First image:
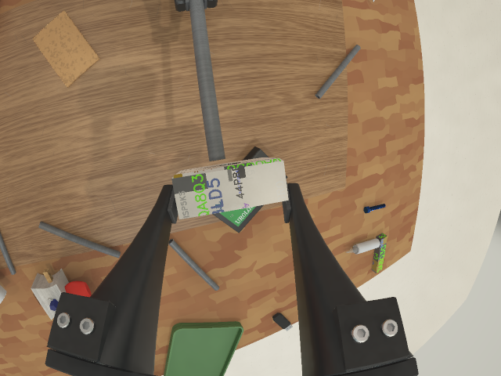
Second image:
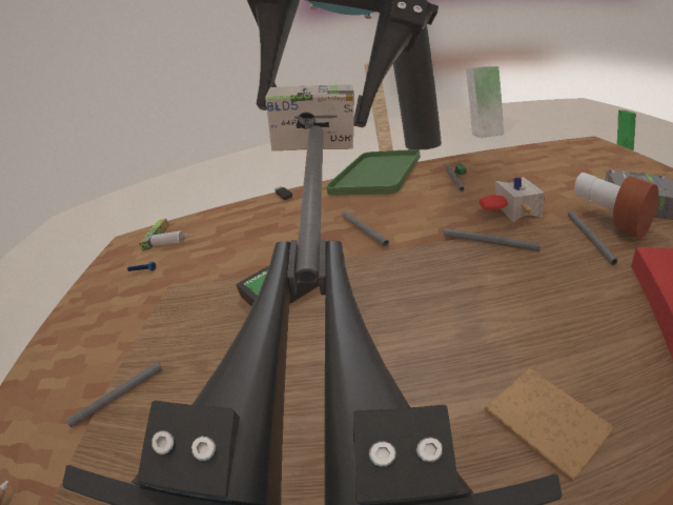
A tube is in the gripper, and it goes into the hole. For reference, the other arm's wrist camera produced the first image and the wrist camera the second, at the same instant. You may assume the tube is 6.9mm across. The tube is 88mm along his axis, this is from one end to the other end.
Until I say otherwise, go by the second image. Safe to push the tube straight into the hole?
No. Swing the tube's tail end 2° toward the camera, pivoting on its tip. Shift the tube 5.3 mm left and 4.4 mm toward the camera. Then guide it straight in.
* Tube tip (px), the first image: (217, 160)
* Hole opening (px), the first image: (230, 164)
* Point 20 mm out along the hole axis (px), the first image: (223, 115)
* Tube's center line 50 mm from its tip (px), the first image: (201, 50)
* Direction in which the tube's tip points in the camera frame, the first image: [0.15, 0.98, 0.11]
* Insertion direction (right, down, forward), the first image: [0.14, 0.98, 0.15]
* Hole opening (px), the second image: (306, 120)
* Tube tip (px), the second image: (316, 132)
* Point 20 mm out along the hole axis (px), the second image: (303, 138)
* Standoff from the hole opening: 2.2 mm
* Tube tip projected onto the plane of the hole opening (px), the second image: (316, 130)
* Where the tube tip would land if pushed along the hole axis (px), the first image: (218, 165)
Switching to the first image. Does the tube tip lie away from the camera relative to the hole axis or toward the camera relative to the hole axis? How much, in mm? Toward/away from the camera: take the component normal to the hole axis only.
Away, 4.8 mm
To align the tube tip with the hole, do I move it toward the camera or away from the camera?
Toward
